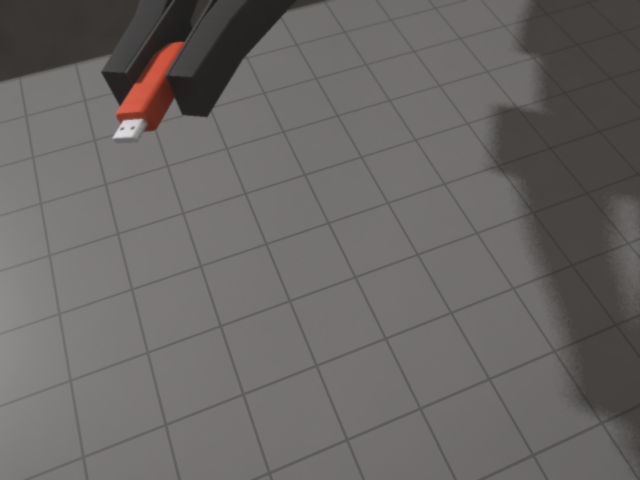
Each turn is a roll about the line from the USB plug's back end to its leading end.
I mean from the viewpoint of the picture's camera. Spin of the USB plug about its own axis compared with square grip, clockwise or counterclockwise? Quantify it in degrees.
counterclockwise, 11 degrees

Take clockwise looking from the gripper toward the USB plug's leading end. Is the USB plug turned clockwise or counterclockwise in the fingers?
clockwise

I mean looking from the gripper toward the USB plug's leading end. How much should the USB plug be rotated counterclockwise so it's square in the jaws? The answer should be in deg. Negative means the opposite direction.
+11
